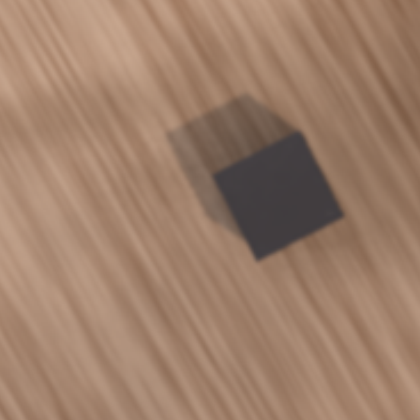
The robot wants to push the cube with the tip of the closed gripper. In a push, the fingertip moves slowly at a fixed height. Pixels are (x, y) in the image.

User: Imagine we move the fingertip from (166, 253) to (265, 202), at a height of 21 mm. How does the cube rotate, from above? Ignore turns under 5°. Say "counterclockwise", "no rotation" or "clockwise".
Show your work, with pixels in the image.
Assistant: In the image, it goes mostly right.
The center of mass is at (280, 195).
The push's line passes through the center of mass.
Pushing right, through the center of mass, slides it with almost no turn.
Answer: no rotation
